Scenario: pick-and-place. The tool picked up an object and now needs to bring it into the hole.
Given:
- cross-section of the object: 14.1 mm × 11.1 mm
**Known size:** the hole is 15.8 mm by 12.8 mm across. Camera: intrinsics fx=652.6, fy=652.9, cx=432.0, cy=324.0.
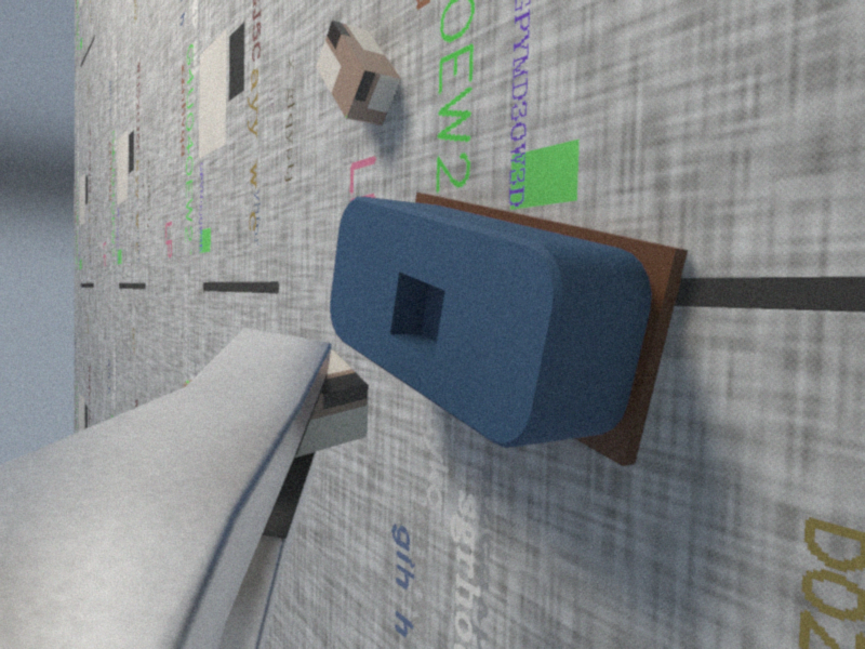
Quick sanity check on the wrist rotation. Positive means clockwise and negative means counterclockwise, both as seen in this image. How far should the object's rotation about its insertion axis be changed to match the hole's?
-6°
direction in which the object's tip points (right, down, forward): [0.85, -0.17, 0.50]
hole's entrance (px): (415, 313)
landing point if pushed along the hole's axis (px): (399, 388)
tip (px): (352, 391)
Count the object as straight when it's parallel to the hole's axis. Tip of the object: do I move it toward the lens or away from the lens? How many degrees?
Away from the lens, 5°
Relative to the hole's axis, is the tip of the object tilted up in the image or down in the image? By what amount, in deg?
up, 9°
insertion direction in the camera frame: [0.82, 0.00, 0.57]
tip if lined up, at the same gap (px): (367, 313)
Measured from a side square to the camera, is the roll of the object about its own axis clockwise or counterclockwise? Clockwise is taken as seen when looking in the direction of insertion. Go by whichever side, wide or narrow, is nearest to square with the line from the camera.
clockwise
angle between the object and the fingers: 58°
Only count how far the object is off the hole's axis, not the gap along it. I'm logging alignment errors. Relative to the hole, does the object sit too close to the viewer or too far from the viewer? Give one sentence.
It sits too far from the viewer.
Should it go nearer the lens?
Yes
